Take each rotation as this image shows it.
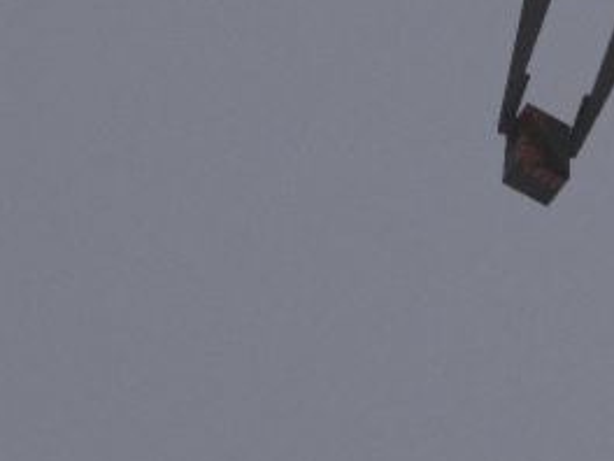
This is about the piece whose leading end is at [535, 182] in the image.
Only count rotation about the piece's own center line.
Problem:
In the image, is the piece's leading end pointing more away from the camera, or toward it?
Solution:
toward

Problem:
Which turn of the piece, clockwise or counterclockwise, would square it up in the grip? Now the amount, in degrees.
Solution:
14° counterclockwise
